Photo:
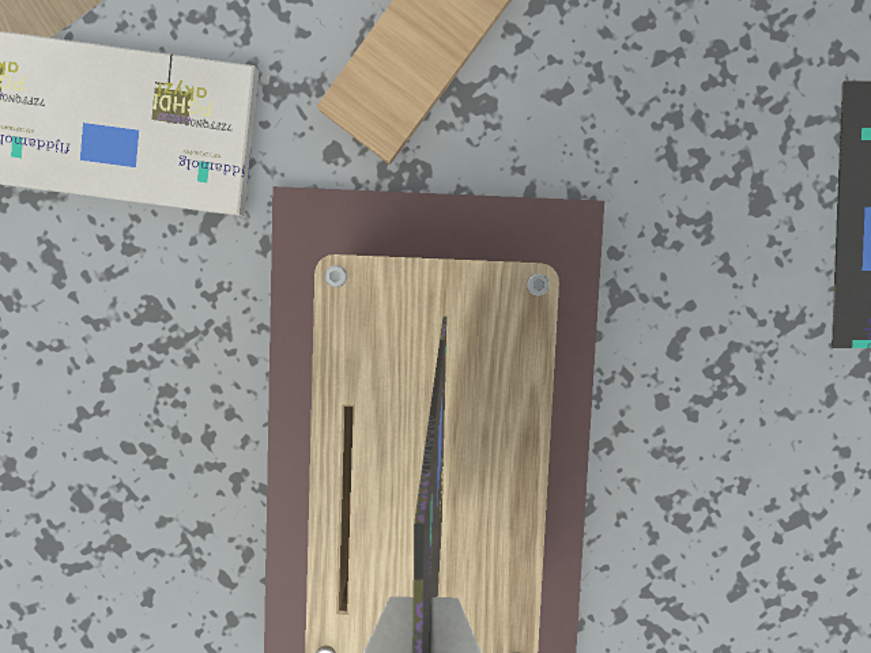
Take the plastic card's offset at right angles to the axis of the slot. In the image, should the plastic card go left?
Yes

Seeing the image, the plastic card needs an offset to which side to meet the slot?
The left

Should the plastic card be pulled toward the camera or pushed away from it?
pushed

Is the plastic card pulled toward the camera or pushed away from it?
pulled

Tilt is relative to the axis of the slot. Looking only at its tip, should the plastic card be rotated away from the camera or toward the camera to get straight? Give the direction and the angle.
Away from the camera, 9°

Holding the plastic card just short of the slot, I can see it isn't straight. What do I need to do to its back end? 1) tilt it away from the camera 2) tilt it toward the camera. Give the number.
2
